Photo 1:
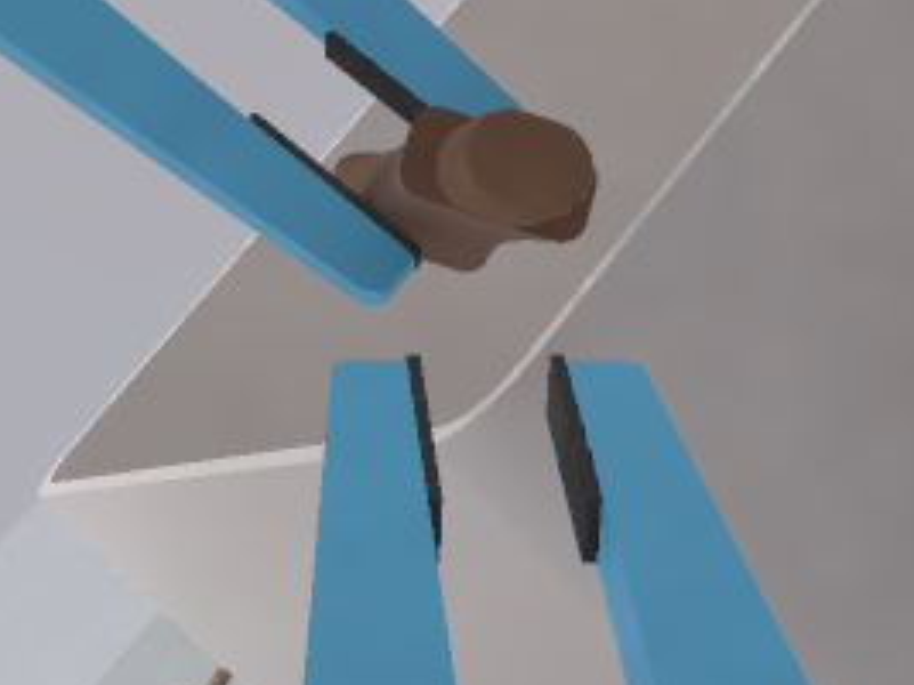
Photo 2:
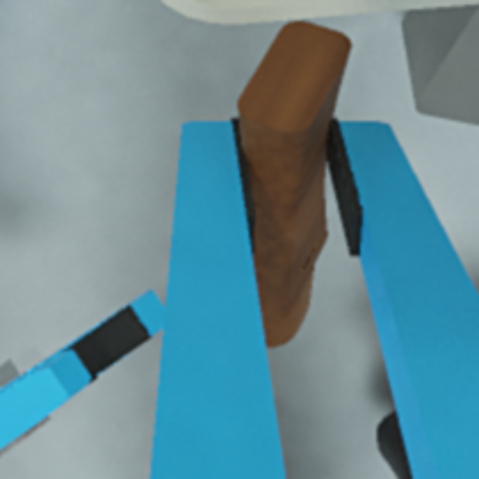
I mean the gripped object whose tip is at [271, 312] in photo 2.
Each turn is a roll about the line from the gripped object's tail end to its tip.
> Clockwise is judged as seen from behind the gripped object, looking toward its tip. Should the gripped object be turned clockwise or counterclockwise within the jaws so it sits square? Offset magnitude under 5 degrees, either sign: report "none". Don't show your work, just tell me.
counterclockwise
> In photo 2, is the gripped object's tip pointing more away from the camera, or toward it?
away
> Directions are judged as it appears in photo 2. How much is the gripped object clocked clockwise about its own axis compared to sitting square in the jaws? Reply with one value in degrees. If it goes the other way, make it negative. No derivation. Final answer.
+26
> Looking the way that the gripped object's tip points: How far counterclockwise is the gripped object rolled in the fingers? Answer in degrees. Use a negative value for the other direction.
-26
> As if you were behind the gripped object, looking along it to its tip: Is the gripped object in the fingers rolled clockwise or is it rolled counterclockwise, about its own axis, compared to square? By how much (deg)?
clockwise, 26 degrees
